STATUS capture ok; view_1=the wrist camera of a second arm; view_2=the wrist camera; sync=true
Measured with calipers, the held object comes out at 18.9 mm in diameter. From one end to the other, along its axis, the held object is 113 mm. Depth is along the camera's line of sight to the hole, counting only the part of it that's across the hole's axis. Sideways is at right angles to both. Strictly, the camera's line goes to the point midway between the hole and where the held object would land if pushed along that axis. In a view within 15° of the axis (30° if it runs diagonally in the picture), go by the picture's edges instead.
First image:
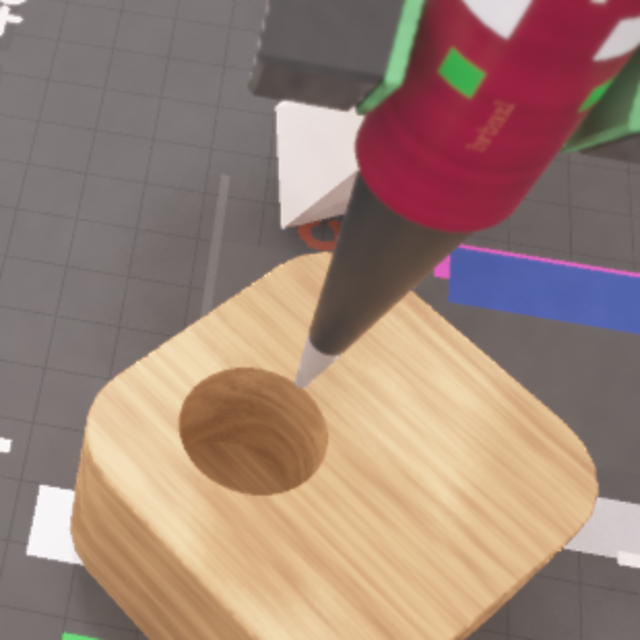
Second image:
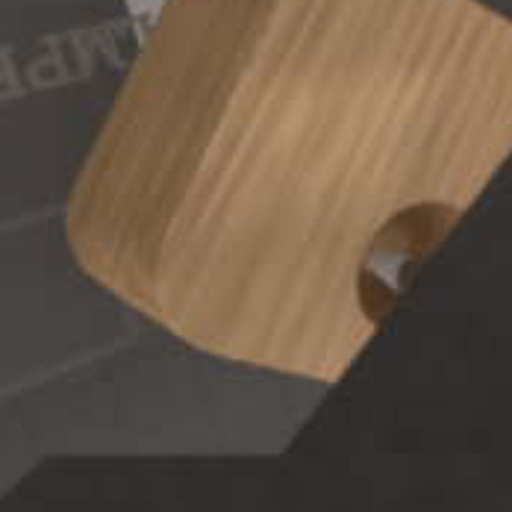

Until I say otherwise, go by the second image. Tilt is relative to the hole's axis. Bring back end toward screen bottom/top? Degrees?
Toward screen bottom, 3°
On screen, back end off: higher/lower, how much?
Higher, 3°
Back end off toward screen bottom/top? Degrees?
Toward screen top, 3°
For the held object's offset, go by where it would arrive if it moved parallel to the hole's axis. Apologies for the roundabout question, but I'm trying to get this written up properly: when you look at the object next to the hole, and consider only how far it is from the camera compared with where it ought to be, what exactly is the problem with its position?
It's too close to the camera
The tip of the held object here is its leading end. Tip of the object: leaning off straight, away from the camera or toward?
Away
